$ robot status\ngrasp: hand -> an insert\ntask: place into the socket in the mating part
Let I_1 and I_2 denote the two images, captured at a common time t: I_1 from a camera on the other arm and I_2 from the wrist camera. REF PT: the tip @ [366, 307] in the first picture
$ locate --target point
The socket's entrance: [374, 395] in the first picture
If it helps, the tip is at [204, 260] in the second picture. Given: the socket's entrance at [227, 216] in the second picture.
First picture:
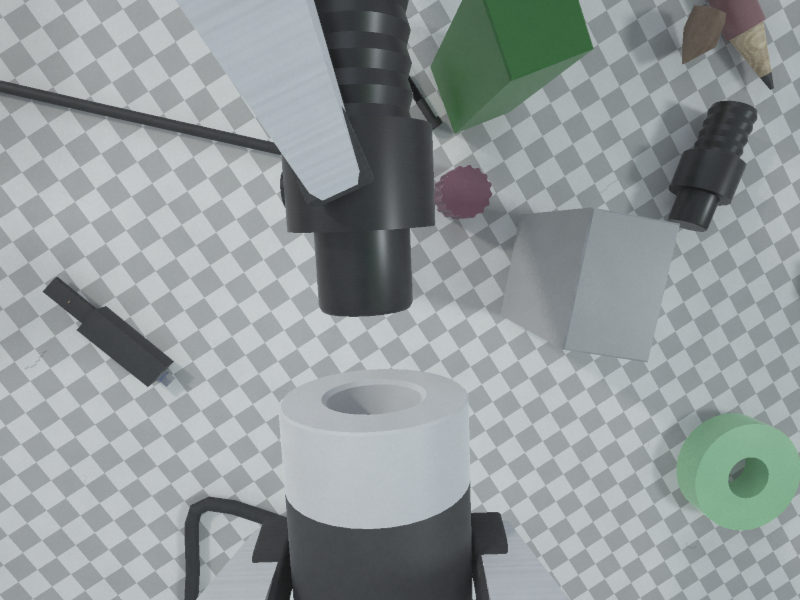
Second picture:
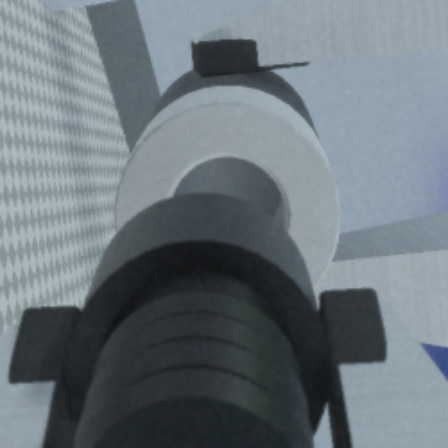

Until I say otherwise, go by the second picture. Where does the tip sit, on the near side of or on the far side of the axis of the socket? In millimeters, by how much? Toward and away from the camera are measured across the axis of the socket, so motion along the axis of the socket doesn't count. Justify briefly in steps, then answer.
The second picture: tip at [204, 260], socket at [227, 216]
The first picture: tip at [366, 307], socket at [374, 395]
Let g be the gap along the axis, d the offset away from the second picture's camera, and s the offset to the right in the second picture
s ≈ -2.5 mm
In the second picture it looks 5.3 mm out along the axis: 0.29 g + 0.96 d + 0.03 s = 5.3
In the first picture it looks 14.7 mm out along the axis: 0.95 g + 0.08 d - 0.32 s = 14.7
Solving: g = 14.5 mm, d = 1.2 mm
Answer: far side, 1.2 mm

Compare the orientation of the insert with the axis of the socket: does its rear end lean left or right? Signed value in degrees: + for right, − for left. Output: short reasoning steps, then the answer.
Tip at [204, 260]
30 mm back along its center line: [198, 378]
If it were straight, that would be at [191, 377]
The difference has a component of 7.3 px right
At about 11.05 px/mm, that's 7.3 / 11.05 = 0.7 mm
Its rear end leans asin(0.7 / 30) = 1° that way, so its tip points left
Answer: 1
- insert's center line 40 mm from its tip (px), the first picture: [352, 56]
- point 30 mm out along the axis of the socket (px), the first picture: [365, 215]
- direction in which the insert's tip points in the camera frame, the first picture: [0.04, 0.98, 0.17]
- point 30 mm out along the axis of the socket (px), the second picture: [223, 302]
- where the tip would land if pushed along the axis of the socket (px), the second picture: [208, 223]
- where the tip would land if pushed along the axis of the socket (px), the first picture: [370, 390]

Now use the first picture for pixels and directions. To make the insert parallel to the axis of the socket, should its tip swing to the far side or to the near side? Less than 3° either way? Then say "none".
none

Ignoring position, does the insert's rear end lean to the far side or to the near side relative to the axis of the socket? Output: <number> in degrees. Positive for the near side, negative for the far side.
1

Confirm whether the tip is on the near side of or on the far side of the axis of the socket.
far side

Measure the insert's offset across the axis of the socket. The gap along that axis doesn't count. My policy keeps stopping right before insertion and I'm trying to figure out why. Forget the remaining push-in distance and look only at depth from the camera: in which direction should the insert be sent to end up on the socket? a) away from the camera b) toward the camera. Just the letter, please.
b
